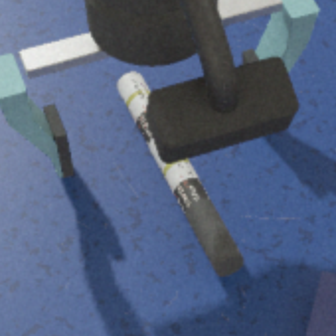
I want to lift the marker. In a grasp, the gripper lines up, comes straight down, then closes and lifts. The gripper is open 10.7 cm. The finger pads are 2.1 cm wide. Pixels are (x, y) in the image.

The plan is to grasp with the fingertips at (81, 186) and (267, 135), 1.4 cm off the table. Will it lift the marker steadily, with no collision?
No.
